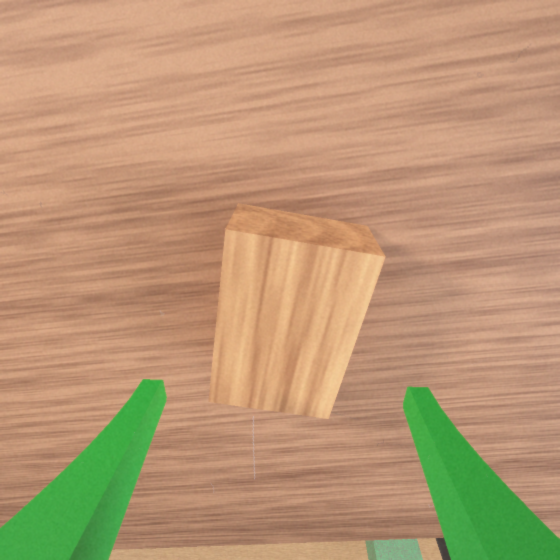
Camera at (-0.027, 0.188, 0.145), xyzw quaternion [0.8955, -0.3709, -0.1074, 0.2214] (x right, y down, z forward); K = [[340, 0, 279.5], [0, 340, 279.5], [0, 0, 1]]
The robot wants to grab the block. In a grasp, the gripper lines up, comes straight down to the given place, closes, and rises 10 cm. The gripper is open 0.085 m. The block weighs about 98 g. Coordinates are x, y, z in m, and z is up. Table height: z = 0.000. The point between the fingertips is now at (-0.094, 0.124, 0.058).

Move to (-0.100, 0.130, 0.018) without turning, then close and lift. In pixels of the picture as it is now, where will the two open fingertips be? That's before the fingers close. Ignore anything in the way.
(175, 323) and (360, 327)

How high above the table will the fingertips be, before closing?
0.018 m

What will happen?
It's held firmly, and lifts cleanly.

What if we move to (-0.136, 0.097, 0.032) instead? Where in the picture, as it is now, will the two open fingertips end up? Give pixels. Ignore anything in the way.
(177, 420) and (349, 425)

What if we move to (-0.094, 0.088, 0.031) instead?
(247, 385) and (434, 390)

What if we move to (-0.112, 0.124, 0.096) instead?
(82, 525) and (391, 537)
